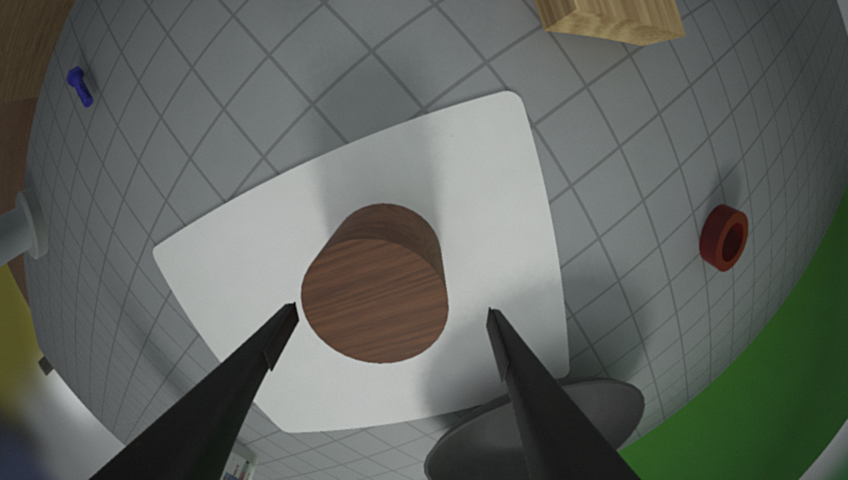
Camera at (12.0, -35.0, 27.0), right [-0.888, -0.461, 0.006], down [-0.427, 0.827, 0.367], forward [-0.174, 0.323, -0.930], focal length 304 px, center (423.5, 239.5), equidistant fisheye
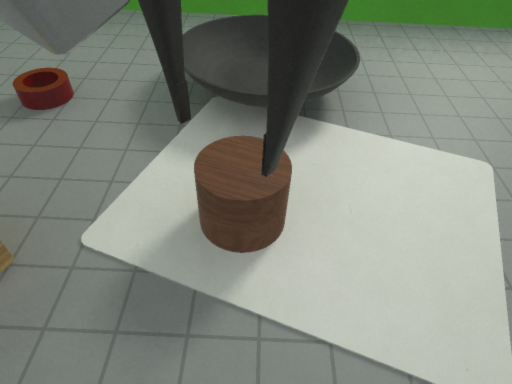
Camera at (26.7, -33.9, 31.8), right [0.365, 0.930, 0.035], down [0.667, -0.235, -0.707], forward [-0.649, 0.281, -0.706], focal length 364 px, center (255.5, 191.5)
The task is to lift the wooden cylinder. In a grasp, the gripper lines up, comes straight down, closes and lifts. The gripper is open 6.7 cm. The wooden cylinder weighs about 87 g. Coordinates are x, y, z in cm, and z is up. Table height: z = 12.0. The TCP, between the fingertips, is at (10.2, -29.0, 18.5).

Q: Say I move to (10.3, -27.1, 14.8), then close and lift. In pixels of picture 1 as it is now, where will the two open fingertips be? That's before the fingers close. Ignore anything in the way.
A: (312, 296) and (450, 300)

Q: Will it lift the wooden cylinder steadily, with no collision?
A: Yes
